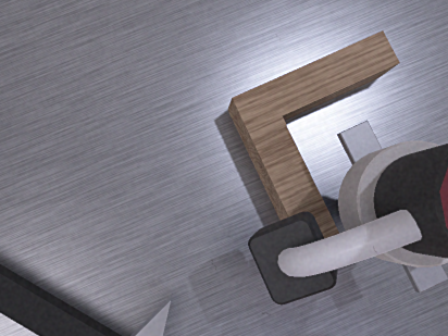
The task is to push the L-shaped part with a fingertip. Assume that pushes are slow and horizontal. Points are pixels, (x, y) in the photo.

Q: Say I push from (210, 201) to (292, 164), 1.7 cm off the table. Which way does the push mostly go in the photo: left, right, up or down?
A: right

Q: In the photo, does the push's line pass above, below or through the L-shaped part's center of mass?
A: Below it

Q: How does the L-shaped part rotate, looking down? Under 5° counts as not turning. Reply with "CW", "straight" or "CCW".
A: CCW
